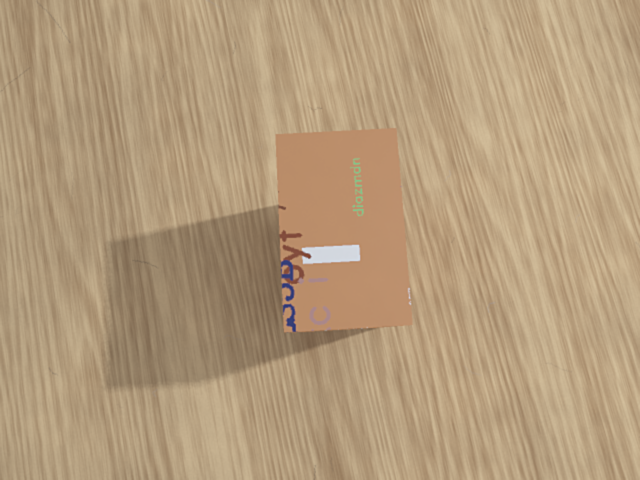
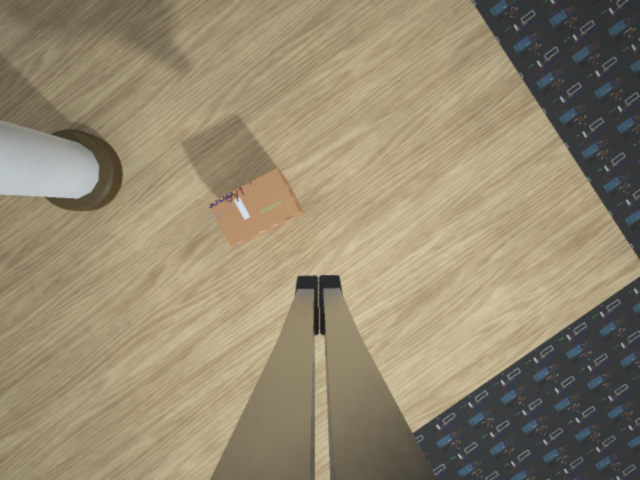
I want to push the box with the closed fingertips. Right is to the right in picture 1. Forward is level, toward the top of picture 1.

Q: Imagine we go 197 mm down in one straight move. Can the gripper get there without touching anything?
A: Yes.
